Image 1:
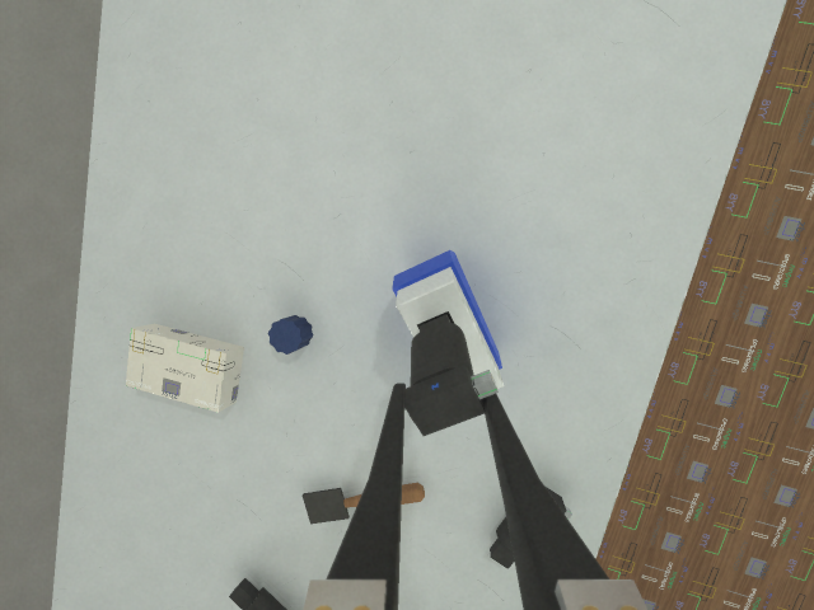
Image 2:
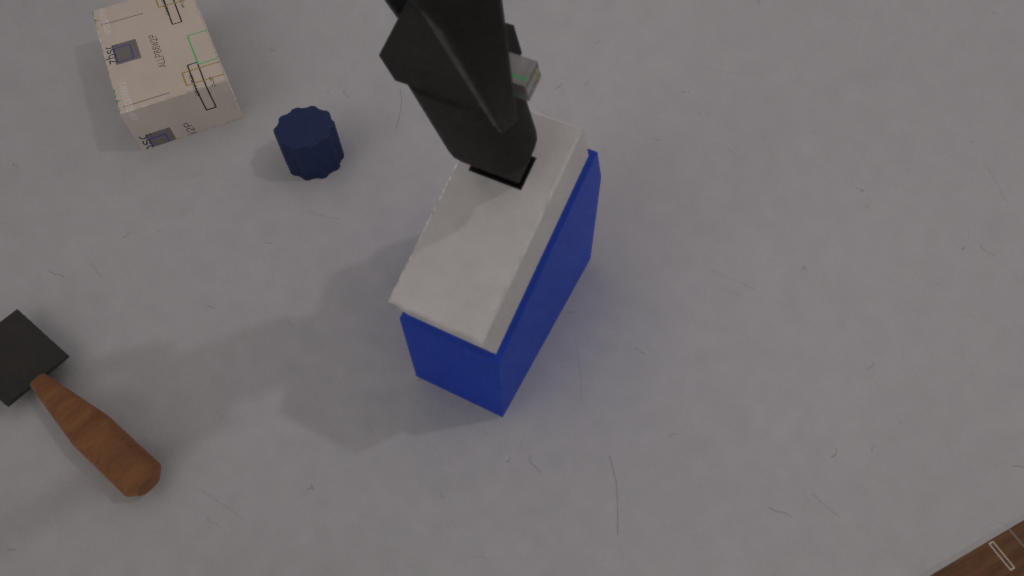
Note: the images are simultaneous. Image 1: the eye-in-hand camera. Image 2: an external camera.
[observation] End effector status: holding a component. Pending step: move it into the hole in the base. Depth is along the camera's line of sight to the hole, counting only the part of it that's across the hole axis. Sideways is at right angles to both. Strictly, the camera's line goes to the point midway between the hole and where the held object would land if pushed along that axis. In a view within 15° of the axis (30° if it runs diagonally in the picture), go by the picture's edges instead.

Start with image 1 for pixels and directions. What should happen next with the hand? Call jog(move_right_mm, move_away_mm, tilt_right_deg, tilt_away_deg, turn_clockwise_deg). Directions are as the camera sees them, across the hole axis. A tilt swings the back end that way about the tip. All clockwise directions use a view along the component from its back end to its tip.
jog(0.1, 0.3, 0, 0, 0)
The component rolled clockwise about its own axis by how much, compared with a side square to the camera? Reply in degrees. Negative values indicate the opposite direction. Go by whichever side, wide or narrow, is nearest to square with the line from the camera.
-20
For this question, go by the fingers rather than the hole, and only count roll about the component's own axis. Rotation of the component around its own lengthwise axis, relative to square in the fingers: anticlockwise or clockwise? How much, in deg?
Anticlockwise, 26°
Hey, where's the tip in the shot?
(436, 326)
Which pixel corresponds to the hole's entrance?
(436, 326)
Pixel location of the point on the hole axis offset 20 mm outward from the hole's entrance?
(438, 343)
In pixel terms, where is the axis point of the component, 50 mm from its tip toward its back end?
(441, 374)
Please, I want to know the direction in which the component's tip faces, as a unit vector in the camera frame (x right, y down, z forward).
[0.00, -0.44, 0.90]
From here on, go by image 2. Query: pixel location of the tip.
(502, 163)
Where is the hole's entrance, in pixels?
(502, 164)
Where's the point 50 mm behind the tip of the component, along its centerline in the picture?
(469, 92)
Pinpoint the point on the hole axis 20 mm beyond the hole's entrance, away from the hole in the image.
(490, 139)
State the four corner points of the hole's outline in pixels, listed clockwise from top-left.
(484, 140), (534, 158), (520, 187), (470, 169)
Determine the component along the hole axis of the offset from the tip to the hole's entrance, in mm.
0.2 mm
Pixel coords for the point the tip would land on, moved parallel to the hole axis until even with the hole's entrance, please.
(502, 163)
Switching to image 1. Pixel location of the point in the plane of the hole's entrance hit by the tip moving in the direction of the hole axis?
(436, 326)
